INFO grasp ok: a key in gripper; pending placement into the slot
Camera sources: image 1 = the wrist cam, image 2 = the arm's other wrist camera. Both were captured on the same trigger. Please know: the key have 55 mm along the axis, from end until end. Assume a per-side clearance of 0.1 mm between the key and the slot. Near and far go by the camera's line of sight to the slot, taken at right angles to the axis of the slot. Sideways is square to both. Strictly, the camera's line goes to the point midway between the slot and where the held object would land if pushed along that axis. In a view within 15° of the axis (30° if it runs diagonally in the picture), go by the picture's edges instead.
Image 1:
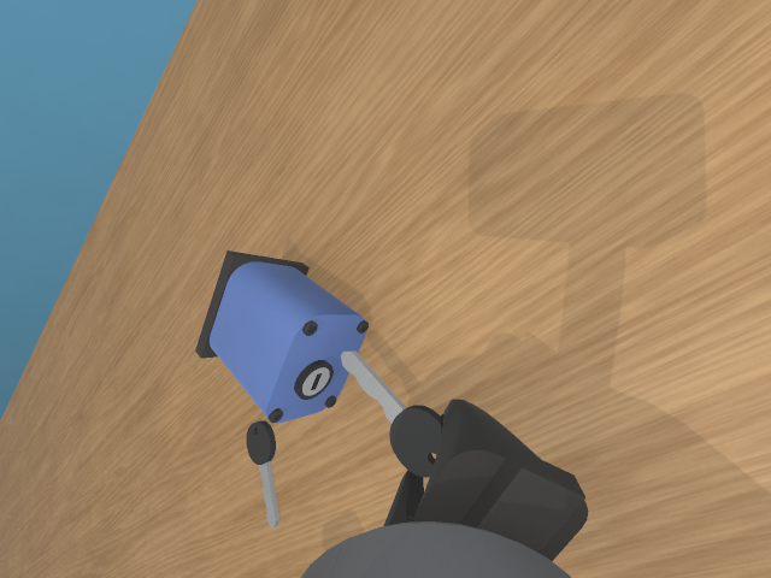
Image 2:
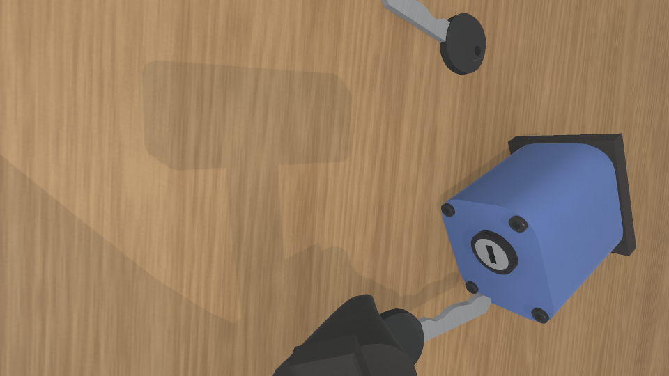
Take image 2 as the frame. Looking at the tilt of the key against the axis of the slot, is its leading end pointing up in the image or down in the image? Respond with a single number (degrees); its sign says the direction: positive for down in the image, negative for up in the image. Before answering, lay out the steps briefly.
Leading end at [488, 299]
30 mm back along its center line: [424, 328]
If it were straight, that would be at [435, 349]
The difference has a component of 22.9 px up in the image
At about 3.13 px/mm, that's 22.9 / 3.13 = 7.3 mm
Its rear end leans asin(7.3 / 30) = 14° that way, so its leading end points down in the image
Answer: 14
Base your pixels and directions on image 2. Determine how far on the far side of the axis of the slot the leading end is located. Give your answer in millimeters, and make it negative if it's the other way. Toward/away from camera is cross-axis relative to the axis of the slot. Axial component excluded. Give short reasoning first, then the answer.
Image 2: leading end at [488, 299], slot at [491, 254]
Image 1: leading end at [344, 352], slot at [316, 381]
Let g be the gap along the axis, d the offset away from image 2's camera, and s the offset downward in image 2
s ≈ 10.8 mm
In image 2 it looks 13.2 mm out along the axis: 0.81 g + 0.59 d - 0.03 s = 13.2
In image 1 it looks -15.1 mm across the axis (down is positive): -1.0 d - 0.1 s = -15.1
Solving: g = 6.5 mm, d = 14.0 mm
Answer: 14.0
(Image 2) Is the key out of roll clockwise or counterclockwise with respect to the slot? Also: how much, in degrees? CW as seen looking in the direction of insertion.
Counterclockwise, 2°
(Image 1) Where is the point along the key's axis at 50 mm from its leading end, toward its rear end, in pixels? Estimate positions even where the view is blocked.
[434, 456]
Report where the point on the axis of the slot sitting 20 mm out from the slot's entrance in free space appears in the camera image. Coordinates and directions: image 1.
[347, 412]
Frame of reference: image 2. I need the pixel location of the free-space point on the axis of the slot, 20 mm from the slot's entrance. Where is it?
[456, 285]
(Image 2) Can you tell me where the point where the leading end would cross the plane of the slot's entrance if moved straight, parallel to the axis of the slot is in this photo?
[498, 290]
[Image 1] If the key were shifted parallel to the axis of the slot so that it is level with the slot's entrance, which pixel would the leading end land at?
[334, 344]
